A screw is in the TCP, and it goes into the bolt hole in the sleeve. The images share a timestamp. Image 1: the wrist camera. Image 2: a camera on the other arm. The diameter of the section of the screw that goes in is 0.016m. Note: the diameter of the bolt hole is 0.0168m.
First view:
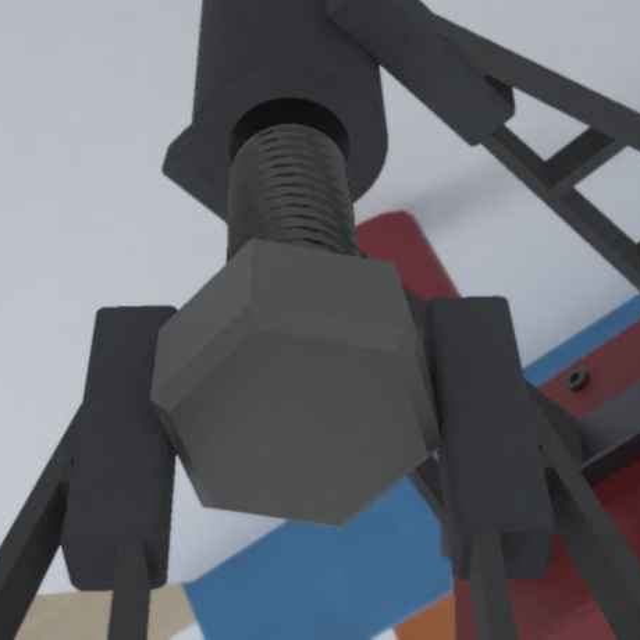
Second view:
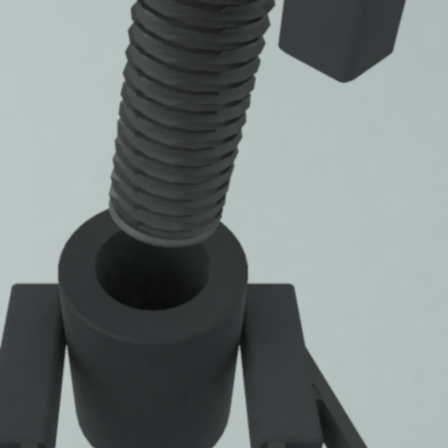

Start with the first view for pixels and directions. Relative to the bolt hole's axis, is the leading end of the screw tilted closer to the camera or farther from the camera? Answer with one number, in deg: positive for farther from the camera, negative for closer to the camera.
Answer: 10
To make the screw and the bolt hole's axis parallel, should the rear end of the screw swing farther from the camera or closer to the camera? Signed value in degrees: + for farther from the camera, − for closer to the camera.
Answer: 10
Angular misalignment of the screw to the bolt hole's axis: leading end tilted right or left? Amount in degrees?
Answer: 1 degree left
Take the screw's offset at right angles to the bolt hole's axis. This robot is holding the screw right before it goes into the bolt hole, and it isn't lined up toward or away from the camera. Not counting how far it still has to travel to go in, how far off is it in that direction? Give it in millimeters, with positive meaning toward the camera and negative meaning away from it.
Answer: +2 mm
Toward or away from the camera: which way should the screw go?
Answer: Away from the camera
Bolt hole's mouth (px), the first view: [289, 148]
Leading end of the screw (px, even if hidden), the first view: [289, 176]
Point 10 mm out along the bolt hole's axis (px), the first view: [290, 192]
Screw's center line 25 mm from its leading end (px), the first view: [293, 277]
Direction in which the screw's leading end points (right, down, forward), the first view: [-0.03, -0.53, 0.85]
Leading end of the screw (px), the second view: [164, 212]
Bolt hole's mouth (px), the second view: [153, 264]
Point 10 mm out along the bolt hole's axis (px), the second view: [153, 215]
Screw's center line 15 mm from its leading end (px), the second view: [181, 118]
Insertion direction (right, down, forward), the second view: [0.00, 0.67, 0.75]
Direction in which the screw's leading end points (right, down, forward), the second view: [-0.13, 0.74, 0.66]
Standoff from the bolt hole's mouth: 9 mm
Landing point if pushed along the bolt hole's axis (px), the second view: [163, 257]
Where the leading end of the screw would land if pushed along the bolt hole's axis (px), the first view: [288, 135]
